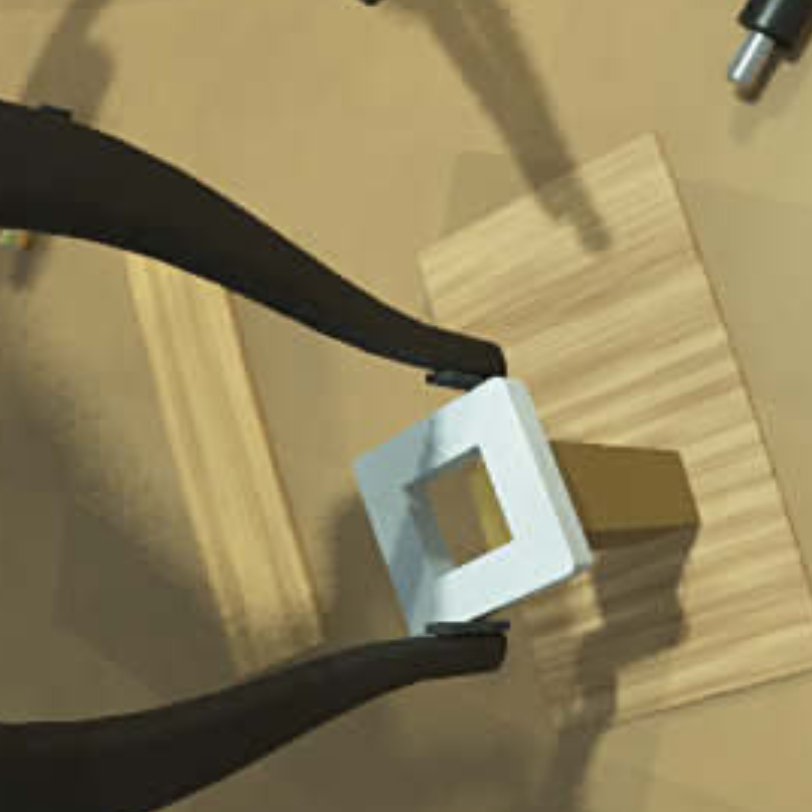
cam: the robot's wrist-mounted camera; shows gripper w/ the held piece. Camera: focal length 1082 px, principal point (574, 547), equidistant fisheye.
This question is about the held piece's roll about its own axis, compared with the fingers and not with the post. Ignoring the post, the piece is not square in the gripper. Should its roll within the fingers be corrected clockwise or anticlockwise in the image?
Clockwise
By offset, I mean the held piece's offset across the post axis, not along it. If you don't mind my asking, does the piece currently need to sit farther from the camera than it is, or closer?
closer
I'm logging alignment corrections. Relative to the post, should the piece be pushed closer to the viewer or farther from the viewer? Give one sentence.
It should be pushed closer to the viewer.
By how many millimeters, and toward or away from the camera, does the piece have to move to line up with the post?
6.2 mm toward the camera.
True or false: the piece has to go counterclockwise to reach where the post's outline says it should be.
False.
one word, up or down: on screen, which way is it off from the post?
down
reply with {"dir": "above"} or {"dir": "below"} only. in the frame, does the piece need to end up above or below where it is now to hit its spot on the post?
{"dir": "above"}
